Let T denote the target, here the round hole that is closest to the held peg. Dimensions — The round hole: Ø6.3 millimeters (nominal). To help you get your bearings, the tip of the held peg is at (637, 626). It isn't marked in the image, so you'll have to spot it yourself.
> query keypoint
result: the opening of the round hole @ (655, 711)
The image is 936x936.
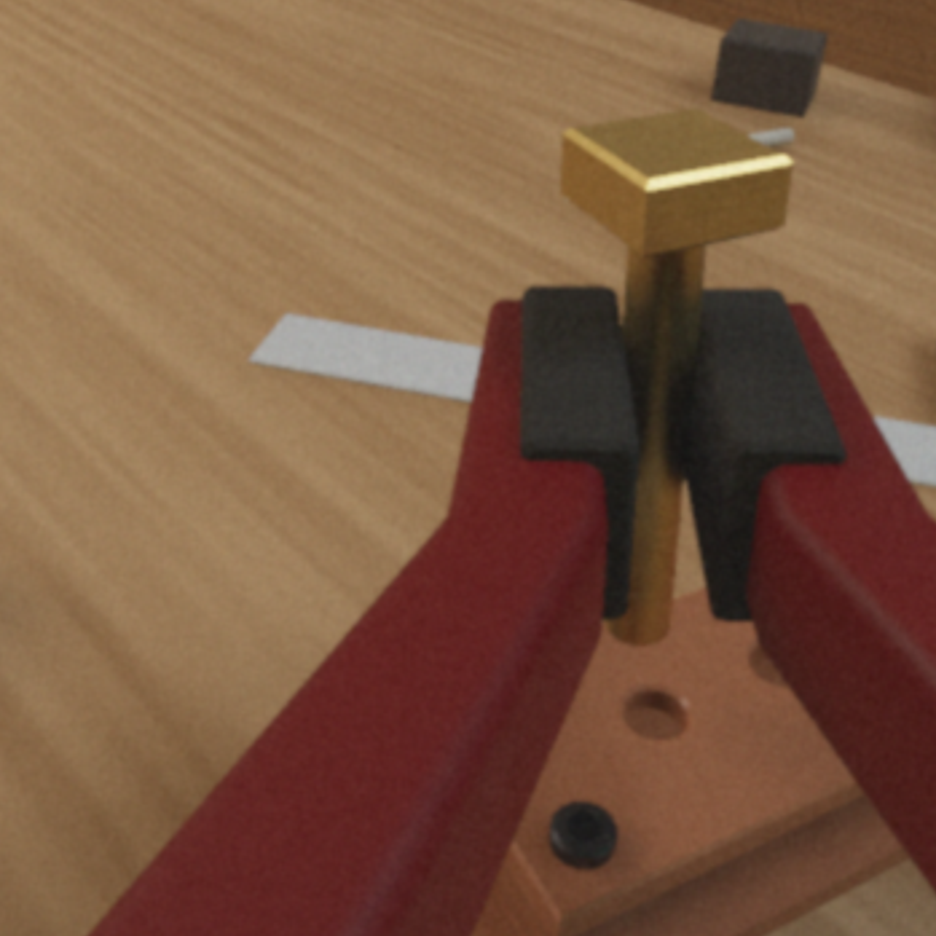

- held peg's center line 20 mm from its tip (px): (651, 445)
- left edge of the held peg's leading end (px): (610, 622)
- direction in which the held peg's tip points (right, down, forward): [-0.02, 0.88, 0.48]
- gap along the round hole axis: 9.3 mm

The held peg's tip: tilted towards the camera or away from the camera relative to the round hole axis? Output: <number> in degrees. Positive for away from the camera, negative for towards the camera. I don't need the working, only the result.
1

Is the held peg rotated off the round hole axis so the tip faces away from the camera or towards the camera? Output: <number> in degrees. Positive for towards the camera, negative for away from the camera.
-1
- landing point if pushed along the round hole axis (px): (624, 701)
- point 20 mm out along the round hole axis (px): (686, 544)

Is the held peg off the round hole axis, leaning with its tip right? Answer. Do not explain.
yes
